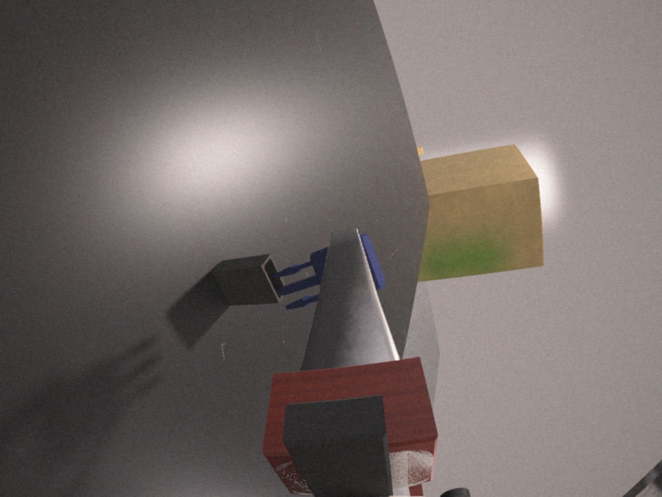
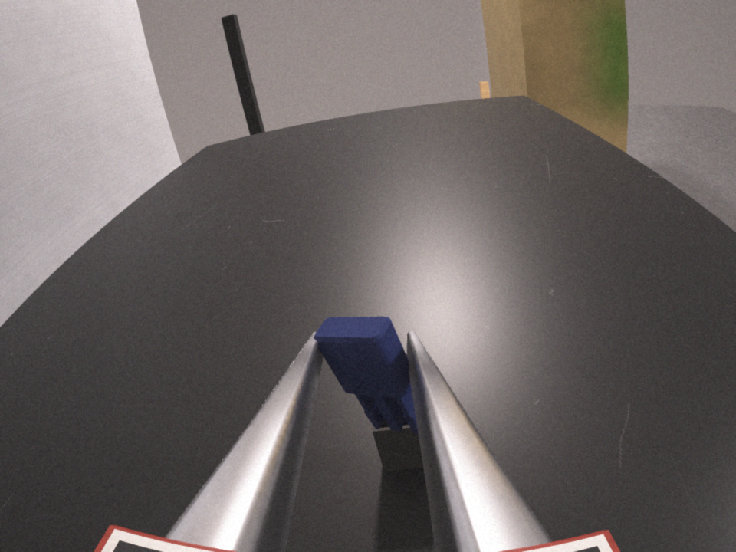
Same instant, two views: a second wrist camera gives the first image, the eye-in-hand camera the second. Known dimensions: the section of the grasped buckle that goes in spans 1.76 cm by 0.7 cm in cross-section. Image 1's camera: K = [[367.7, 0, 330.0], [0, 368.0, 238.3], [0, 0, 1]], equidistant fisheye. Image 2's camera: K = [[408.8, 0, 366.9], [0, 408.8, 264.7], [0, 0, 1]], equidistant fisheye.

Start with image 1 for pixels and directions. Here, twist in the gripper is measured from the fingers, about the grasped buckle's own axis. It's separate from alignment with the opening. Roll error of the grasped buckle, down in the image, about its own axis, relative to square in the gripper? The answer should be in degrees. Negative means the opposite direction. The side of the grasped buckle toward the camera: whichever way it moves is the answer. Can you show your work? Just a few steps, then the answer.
Across its tip, its midline runs from [278, 272] to [291, 307]
Square in the fingers, that would run from [274, 276] to [294, 303]
So it's rolled about 25° up in the image
Final answer: -25
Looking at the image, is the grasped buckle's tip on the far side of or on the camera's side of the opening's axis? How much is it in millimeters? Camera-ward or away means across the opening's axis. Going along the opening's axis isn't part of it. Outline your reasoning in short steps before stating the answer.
Image 1: tip at [284, 290], opening at [274, 278]
Image 2: tip at [400, 423], opening at [401, 417]
Let g be the gap along the axis, d the offset away from image 1's camera, and s the offset downward in image 1
s ≈ 5.5 mm
In image 1 it looks 3.5 mm out along the axis: 0.84 g + 0.54 d - 0.01 s = 3.5
In image 2 it looks -0.6 mm across the axis (right is positive): 0.64 d + 0.77 s = -0.6
Solving: g = 9.1 mm, d = -7.6 mm
Final answer: camera's side, 7.6 mm
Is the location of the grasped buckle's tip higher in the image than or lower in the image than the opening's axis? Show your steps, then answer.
Tip at [284, 290], opening at [274, 278]
Gap along the axis ≈ 9.2 mm
Pushed straight in, it lands at [266, 291]
Its miss has a component of 12.3 px down in the image
Scale that way ≈ 2.24 px/mm
Offset = 12.3 / 2.24 = 5.5 mm
Final answer: lower
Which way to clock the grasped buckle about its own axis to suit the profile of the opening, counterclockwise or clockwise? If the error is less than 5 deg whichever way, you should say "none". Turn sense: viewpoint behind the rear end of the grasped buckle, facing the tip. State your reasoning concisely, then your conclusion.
Across its tip, its midline runs from [278, 272] to [291, 307]
Matched to the opening, that would run from [274, 275] to [294, 304]
So it's rolled about 24° clockwise
Final answer: counterclockwise
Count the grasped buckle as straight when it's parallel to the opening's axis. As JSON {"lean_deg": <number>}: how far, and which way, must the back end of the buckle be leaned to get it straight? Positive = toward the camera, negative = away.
{"lean_deg": -4}
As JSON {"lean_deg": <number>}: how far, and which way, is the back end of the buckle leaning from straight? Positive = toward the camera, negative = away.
{"lean_deg": 4}
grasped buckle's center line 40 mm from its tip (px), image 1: [368, 262]
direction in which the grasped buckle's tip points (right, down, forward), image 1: [-0.84, 0.32, 0.44]
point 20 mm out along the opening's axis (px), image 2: [393, 380]
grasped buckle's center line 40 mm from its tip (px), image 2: [353, 334]
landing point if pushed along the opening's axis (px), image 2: [403, 438]
